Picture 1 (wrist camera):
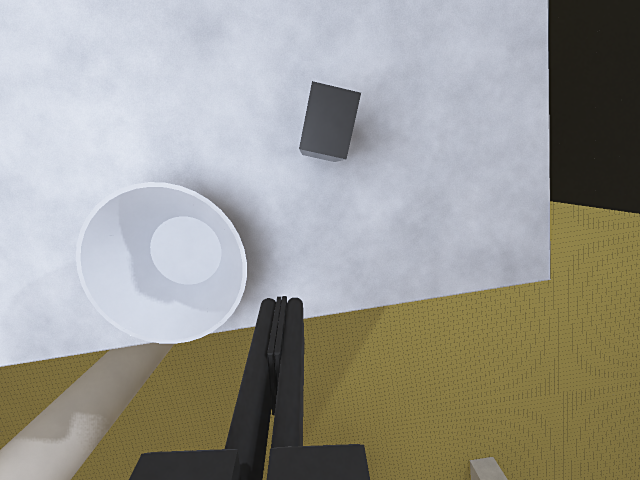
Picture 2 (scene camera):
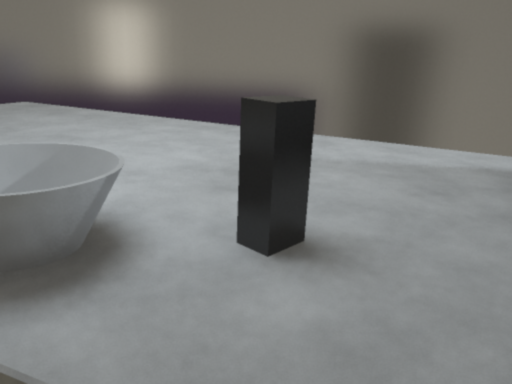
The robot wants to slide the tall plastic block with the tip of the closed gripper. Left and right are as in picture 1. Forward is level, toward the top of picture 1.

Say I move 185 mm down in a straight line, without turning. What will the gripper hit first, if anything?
Nothing
